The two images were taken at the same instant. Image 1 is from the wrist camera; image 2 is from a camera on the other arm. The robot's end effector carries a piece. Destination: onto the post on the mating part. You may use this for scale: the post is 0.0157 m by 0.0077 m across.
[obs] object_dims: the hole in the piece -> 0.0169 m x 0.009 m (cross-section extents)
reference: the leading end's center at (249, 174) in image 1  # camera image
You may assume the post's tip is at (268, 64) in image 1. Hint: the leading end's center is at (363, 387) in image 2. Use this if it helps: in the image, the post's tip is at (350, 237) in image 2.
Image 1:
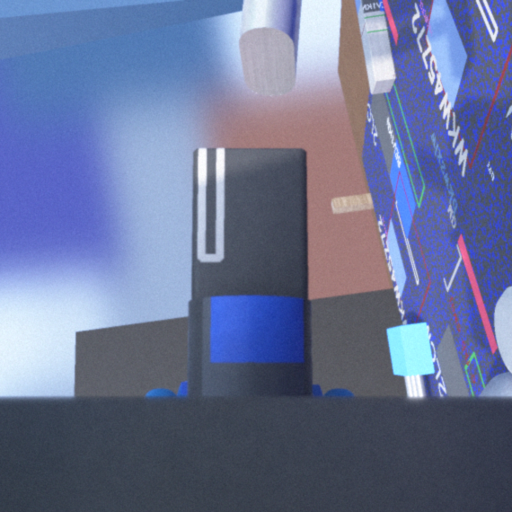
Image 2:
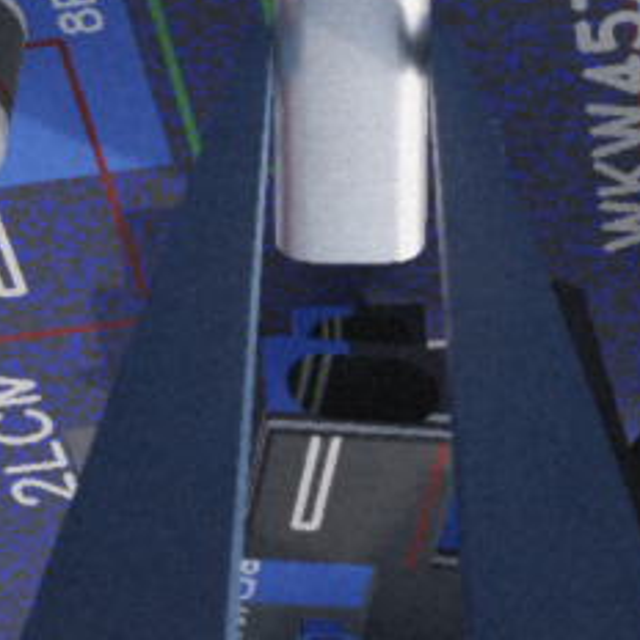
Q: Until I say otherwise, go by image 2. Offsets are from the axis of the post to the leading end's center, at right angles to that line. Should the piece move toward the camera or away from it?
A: away

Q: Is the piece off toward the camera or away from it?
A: toward
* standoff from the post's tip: 19 mm
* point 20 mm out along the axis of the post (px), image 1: (256, 188)
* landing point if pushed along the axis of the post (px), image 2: (363, 242)
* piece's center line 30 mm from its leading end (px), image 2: (314, 583)

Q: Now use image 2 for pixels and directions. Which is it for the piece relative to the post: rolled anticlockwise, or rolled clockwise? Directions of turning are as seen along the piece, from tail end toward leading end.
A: clockwise

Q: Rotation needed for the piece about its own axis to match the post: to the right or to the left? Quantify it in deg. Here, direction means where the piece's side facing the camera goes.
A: left, 6°
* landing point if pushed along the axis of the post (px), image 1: (261, 58)
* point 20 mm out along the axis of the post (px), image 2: (350, 392)

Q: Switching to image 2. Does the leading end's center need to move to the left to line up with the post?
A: yes

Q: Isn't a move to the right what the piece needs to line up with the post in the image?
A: No

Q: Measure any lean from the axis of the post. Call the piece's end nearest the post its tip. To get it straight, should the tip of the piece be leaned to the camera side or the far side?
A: Lean it 4° to the far side.

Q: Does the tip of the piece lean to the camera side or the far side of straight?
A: It leans to the camera side, by 4°.
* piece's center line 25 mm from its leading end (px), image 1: (249, 363)

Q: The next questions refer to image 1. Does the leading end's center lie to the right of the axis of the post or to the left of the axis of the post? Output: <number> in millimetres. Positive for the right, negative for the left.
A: -1

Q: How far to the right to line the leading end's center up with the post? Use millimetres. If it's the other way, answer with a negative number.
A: 1
